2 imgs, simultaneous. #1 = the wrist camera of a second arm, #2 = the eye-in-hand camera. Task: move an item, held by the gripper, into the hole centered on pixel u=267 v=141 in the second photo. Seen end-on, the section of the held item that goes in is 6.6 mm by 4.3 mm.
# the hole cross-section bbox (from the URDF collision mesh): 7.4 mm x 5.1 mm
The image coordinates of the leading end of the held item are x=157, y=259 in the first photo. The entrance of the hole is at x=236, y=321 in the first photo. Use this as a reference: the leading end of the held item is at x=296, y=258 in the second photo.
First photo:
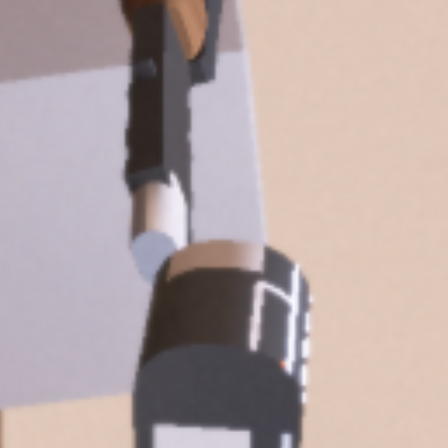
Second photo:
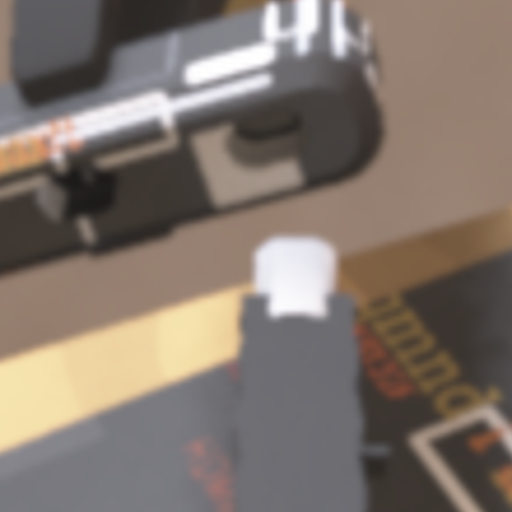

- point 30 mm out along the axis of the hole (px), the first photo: x=258, y=142
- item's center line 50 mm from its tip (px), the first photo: x=162, y=21
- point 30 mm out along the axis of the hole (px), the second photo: x=261, y=307
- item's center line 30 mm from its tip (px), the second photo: x=298, y=485
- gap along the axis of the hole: 8 mm
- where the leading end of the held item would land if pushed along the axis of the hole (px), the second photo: x=296, y=216
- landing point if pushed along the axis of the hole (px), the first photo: x=147, y=313
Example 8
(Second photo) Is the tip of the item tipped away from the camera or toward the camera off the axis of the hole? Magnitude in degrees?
toward, 6 deg
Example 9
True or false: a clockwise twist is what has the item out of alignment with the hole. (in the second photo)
True
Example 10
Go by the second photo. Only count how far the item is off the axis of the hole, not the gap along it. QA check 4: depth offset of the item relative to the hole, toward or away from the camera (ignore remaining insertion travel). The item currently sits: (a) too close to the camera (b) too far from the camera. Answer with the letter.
b
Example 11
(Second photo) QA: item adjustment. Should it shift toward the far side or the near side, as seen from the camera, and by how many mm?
Near side, 7 mm
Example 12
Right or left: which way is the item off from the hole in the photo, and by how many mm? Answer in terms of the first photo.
Left, 8 mm
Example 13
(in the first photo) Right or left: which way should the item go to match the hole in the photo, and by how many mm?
Right, 8 mm
